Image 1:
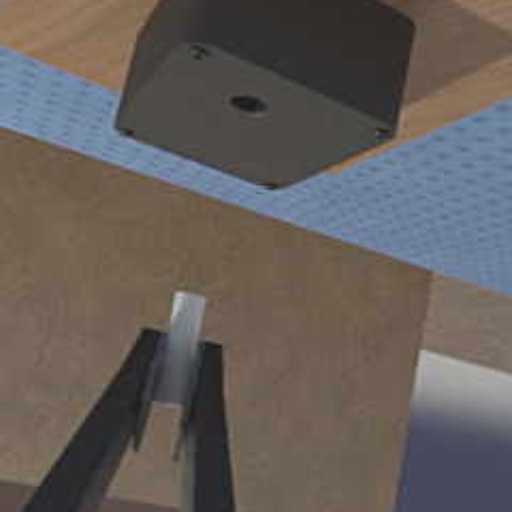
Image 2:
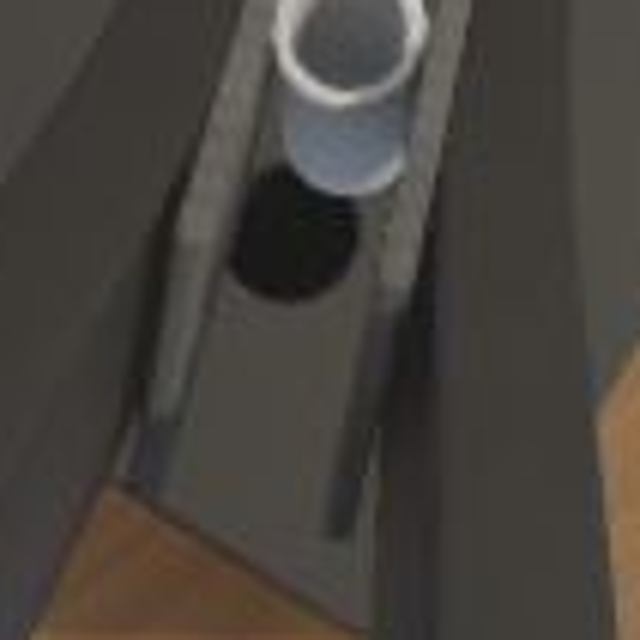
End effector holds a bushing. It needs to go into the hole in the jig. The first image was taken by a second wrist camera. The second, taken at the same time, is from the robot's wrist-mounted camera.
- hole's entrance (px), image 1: [248, 105]
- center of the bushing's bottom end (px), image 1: [191, 296]
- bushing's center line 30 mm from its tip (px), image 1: [168, 402]
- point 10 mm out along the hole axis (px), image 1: [241, 136]
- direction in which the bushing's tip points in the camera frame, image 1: [0.19, -0.97, 0.16]
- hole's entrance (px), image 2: [288, 231]
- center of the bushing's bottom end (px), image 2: [349, 128]
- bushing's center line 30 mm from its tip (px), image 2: [348, 32]
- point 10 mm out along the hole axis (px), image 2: [289, 214]
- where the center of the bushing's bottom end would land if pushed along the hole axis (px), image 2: [334, 249]
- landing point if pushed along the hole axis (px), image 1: [236, 101]
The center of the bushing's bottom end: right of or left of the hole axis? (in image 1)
left
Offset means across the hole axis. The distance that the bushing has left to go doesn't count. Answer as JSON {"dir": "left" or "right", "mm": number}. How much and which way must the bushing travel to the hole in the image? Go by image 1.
{"dir": "right", "mm": 4}
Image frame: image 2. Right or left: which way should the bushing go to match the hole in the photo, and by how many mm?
Left, 4 mm
